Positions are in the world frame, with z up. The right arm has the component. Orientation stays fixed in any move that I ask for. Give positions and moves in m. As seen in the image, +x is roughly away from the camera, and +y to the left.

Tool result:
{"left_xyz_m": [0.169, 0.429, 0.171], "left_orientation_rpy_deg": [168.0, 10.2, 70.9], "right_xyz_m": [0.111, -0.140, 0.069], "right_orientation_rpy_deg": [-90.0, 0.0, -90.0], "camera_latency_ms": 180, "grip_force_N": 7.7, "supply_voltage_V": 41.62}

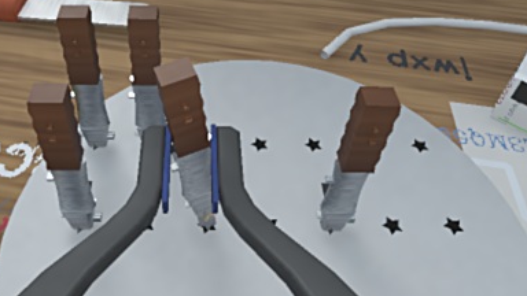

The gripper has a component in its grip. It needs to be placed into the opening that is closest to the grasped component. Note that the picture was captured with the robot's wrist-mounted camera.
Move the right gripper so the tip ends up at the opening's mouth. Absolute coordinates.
[0.111, -0.140, 0.068]
